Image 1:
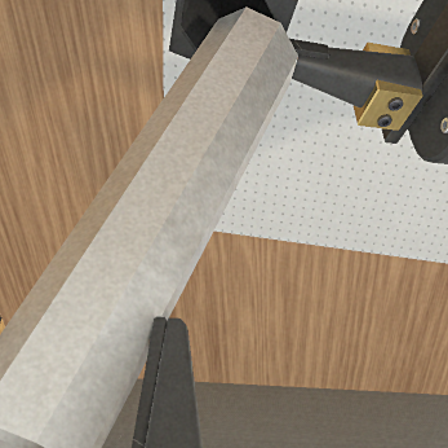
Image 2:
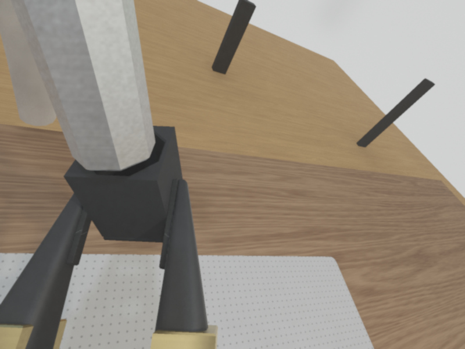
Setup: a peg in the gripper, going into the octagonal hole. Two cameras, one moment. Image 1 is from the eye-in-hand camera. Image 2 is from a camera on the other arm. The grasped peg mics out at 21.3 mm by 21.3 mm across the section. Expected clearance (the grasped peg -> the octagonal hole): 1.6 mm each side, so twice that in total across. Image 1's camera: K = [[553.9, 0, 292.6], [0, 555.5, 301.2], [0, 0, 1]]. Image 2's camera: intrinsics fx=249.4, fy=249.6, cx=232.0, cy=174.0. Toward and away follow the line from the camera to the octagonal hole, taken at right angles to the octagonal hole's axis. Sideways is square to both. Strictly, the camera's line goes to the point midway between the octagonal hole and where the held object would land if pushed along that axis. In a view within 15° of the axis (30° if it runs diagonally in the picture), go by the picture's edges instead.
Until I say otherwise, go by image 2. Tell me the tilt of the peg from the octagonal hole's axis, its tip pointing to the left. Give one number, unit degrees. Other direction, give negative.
5

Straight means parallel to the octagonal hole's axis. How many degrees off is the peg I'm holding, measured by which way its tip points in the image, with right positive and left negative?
-5°

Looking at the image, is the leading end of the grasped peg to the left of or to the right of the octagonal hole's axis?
Left

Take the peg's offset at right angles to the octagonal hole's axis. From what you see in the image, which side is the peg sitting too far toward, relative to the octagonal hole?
The left

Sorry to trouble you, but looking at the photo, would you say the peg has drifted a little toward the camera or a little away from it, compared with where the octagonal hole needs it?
toward

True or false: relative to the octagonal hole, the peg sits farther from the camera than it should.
False

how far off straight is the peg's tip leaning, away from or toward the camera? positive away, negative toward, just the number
-7°

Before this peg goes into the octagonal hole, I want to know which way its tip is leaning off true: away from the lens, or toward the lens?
Toward the lens
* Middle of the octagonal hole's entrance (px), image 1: (228, 28)
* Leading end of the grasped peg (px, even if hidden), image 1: (256, 50)
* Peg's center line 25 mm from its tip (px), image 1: (219, 112)
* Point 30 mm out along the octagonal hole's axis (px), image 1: (199, 110)
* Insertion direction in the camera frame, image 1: [0.17, -0.86, 0.47]
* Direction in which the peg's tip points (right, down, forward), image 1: [0.31, -0.80, 0.50]
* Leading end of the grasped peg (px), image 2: (117, 152)
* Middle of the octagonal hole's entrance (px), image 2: (125, 148)
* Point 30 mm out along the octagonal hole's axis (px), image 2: (94, 58)
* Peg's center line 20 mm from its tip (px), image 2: (99, 85)
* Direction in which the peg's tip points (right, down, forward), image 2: [-0.05, 0.80, 0.60]
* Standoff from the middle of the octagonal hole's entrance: 6 mm
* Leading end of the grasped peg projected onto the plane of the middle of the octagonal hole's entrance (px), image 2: (122, 165)
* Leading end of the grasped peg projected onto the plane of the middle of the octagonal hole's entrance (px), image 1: (261, 35)

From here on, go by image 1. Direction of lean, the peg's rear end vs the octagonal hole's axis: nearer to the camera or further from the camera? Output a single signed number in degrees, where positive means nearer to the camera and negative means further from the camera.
0
